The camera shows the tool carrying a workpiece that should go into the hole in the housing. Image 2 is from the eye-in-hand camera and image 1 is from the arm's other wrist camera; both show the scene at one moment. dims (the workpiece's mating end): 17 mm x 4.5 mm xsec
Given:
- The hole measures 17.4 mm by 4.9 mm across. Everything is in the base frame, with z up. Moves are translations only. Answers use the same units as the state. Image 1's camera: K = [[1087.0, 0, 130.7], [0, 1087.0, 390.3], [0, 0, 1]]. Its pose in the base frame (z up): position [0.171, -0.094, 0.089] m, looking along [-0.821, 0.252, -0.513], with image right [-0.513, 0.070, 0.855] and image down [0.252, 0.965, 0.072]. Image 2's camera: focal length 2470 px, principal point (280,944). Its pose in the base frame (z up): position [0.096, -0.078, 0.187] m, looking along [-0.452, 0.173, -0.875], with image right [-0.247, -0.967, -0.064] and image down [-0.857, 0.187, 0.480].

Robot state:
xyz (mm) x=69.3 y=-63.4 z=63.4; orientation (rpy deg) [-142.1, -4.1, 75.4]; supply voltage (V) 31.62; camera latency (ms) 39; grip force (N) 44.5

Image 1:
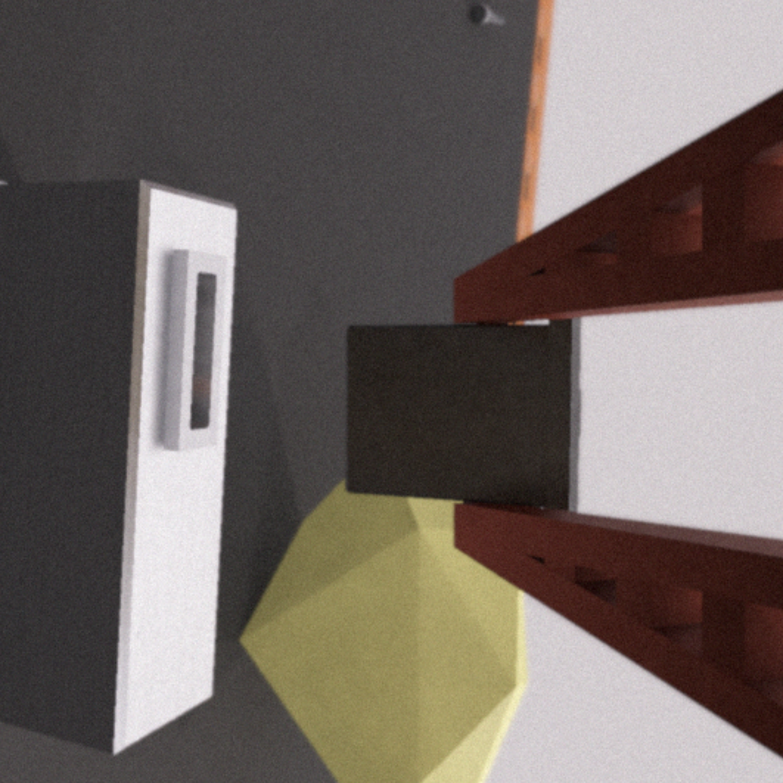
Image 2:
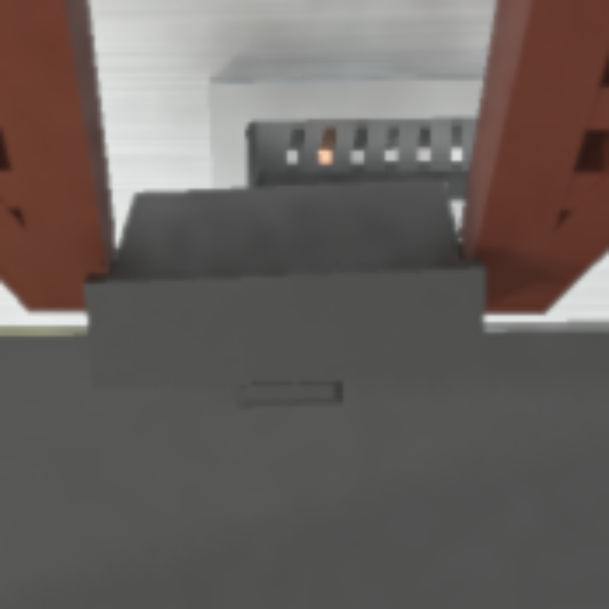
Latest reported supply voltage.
31.62 V

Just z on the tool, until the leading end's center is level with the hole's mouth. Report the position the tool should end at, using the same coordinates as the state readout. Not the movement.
x=69.3 y=-63.4 z=46.0
